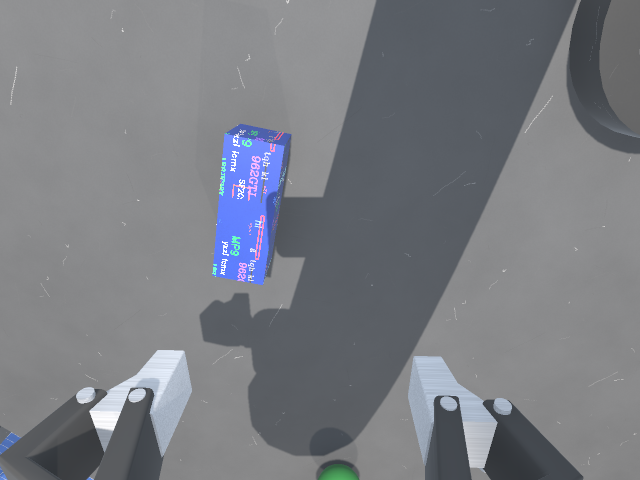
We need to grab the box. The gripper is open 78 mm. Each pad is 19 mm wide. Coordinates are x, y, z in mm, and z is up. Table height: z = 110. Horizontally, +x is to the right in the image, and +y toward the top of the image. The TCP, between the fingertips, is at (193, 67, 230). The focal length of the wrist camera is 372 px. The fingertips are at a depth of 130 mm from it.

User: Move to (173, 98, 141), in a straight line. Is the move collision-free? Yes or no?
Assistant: Yes
